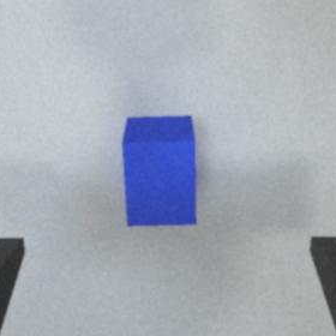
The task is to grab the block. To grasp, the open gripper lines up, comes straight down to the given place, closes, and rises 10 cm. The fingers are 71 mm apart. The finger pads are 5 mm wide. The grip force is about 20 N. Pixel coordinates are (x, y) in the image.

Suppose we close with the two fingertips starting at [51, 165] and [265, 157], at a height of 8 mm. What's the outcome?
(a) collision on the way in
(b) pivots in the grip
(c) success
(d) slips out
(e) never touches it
c
